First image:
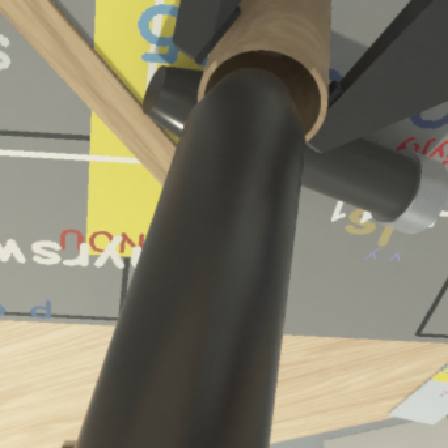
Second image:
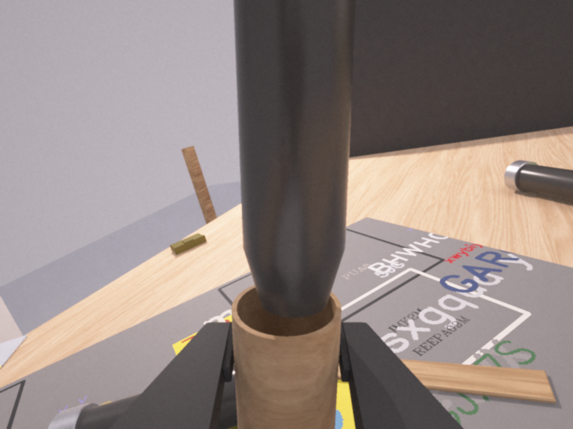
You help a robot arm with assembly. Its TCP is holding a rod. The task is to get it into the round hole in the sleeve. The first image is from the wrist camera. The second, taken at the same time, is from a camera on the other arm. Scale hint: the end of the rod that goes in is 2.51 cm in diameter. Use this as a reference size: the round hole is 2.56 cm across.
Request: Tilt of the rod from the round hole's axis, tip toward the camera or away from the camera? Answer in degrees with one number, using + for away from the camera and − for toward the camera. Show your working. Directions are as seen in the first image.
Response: If it were straight, the rod would be seen about 30° from end-on
It's seen about 33° from end-on
Its tail end leans 33 - 30 = 3° away from the camera, so its tip points toward the camera
Answer: -3

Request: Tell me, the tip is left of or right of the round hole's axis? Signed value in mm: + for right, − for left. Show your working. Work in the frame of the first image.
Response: Tip at (252, 102), round hole at (261, 102)
Gap along the axis ≈ 1.3 mm
Pushed straight in, it lands at (252, 99)
Its miss has a component of 9.2 px left
Scale that way ≈ 4.59 px/mm
Offset = 9.2 / 4.59 = 2.0 mm
Answer: -2.0

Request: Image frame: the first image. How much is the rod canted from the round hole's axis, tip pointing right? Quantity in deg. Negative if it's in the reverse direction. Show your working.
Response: Tip at (252, 102)
50 mm back along its center line: (216, 258)
If it were straight, that would be at (222, 251)
The difference has a component of 5.2 px left
At about 5.96 px/mm, that's 5.2 / 5.96 = 0.9 mm
Its tail end leans asin(0.9 / 50) = 1° that way, so its tip points right
Answer: 1
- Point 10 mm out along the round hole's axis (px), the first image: (257, 126)
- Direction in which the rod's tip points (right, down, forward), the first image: [0.23, -0.63, 0.74]
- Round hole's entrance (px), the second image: (286, 305)
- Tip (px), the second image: (293, 299)
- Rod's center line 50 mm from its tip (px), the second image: (294, 96)
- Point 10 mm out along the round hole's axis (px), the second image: (286, 270)
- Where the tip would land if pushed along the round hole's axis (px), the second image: (293, 303)
